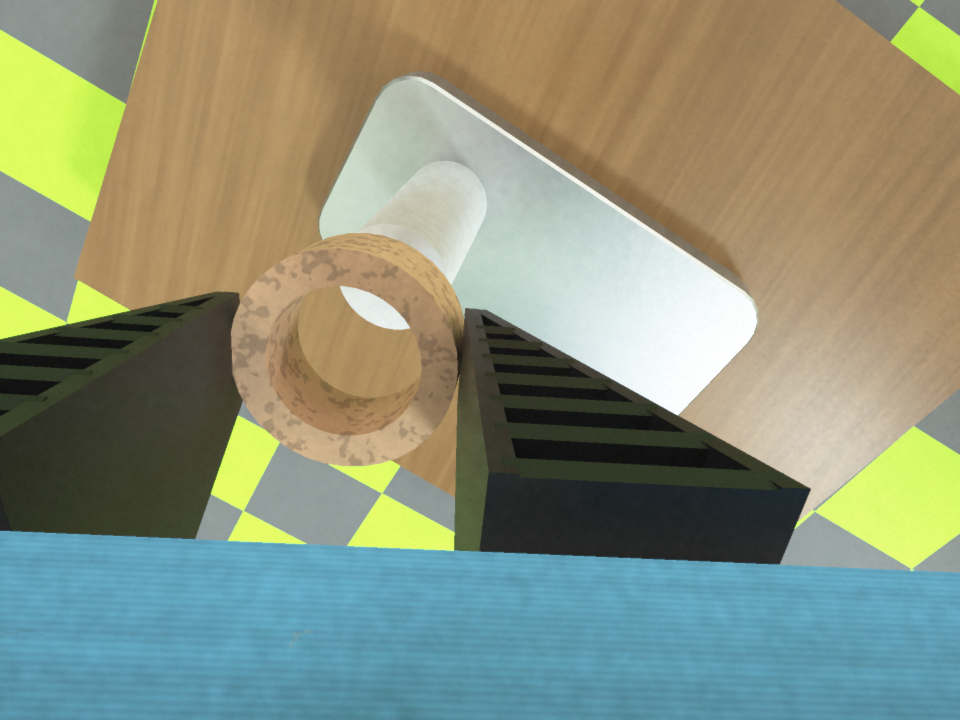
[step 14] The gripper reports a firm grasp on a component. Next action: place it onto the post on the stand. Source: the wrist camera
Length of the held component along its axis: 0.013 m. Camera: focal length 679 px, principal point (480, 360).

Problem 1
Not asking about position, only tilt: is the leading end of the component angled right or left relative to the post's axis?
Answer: left
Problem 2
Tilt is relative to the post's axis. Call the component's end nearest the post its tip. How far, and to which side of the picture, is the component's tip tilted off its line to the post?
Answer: 5° to the left
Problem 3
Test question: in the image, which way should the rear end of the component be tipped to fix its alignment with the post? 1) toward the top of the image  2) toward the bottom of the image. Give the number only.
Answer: 2
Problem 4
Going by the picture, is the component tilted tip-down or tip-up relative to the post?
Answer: tip-down
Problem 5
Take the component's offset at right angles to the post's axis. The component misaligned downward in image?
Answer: Yes
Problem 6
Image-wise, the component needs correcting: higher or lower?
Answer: Higher
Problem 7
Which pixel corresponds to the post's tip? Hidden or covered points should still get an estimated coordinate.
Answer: (391, 278)
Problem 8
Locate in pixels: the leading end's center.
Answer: (366, 333)
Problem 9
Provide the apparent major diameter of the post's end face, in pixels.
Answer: 114 px
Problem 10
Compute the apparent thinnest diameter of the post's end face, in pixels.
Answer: 100 px
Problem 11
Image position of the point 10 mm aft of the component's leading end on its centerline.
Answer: (348, 356)
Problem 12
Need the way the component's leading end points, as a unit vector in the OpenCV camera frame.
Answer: [0.06, -0.32, 0.94]
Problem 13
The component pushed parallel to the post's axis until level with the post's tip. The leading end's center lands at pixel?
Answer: (396, 288)
